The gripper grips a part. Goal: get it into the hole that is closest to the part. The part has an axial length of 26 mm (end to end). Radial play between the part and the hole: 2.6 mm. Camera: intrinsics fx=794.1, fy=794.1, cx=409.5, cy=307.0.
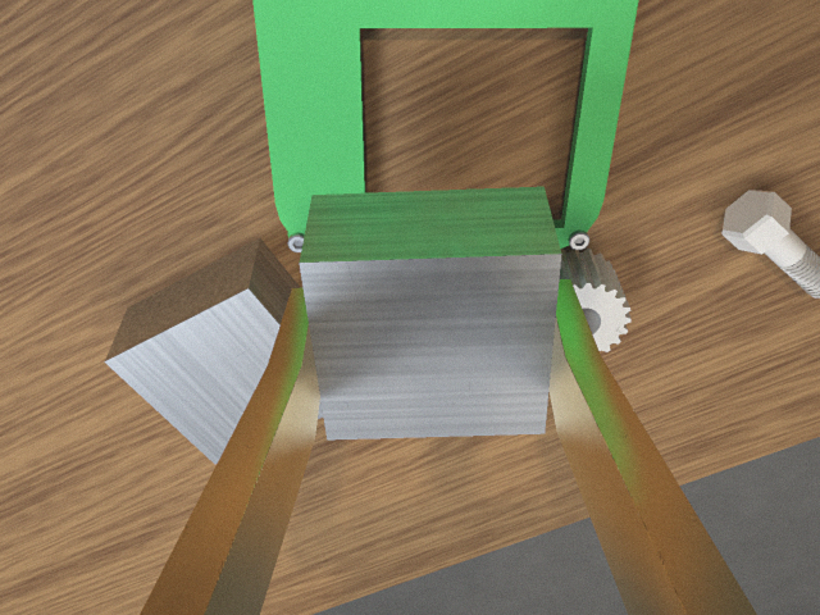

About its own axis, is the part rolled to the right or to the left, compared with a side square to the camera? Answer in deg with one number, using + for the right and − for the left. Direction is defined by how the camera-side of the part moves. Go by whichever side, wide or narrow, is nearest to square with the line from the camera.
0
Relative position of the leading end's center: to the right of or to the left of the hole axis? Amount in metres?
0.015 m left
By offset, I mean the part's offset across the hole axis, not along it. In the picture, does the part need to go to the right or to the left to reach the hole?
It needs to go to the right.
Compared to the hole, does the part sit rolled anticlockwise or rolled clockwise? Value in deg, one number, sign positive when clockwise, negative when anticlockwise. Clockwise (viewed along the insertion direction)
-3
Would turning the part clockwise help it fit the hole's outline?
Yes.
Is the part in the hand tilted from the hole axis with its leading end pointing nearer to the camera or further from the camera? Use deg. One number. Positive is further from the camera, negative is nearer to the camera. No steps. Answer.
-1
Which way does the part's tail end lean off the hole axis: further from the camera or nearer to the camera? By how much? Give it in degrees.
1 deg further
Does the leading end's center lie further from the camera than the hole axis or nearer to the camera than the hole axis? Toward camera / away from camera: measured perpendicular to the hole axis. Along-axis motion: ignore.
further
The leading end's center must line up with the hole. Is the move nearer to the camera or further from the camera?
nearer
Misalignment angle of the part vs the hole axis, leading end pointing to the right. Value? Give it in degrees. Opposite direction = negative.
2
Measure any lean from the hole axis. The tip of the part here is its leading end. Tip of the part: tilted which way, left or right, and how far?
2° to the right
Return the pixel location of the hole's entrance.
(470, 136)
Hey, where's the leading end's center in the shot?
(430, 283)
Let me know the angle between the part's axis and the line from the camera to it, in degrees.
37
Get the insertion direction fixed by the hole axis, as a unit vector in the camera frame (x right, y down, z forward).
[-0.03, -0.60, 0.80]
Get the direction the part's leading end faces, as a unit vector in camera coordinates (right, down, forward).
[0.00, -0.62, 0.78]
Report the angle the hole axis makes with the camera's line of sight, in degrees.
26
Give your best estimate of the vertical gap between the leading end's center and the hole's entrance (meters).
0.037
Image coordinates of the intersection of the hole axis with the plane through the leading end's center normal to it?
(484, 206)
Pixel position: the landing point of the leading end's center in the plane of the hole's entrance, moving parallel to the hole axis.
(424, 207)
